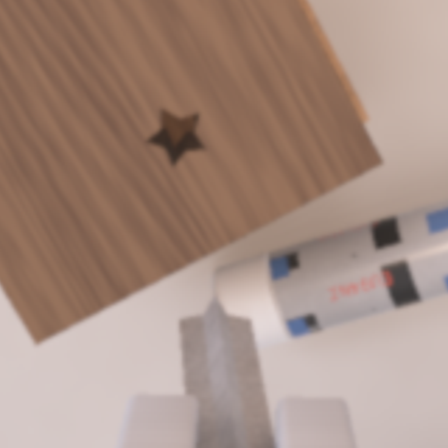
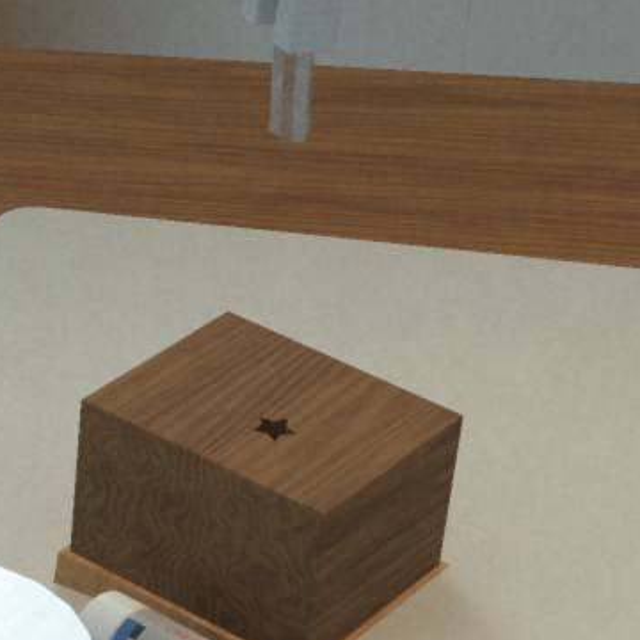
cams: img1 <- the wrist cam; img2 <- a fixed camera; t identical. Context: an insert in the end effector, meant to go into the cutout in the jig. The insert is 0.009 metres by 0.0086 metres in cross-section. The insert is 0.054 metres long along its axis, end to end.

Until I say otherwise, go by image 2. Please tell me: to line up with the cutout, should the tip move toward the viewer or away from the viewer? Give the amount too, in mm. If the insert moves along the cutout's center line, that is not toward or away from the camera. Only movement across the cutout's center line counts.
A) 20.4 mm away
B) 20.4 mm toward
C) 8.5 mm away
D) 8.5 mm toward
C

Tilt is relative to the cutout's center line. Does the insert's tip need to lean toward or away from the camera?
It needs to lean toward the camera.

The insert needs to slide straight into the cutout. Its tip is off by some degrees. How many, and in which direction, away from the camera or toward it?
4 degrees, away from the camera.

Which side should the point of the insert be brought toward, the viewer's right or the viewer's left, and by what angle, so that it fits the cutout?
The viewer's left, 3°

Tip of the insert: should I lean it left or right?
Left.

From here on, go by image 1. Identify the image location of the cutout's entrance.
(177, 135)

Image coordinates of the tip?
(214, 329)

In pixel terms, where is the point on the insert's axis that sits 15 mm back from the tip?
(221, 383)

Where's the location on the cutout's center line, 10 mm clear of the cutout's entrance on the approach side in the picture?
(176, 147)

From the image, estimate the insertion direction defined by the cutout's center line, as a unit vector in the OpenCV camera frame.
[-0.04, -0.23, 0.97]

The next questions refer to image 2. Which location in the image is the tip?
(290, 134)

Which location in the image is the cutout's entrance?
(274, 428)

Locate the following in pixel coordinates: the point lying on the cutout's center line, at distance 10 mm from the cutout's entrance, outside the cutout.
(278, 392)

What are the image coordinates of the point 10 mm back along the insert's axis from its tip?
(292, 94)

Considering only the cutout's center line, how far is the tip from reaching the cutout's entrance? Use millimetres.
81.7 mm

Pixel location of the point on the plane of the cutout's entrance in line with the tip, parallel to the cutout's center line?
(255, 445)

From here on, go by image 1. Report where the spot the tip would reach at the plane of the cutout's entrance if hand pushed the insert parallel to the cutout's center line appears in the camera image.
(207, 178)
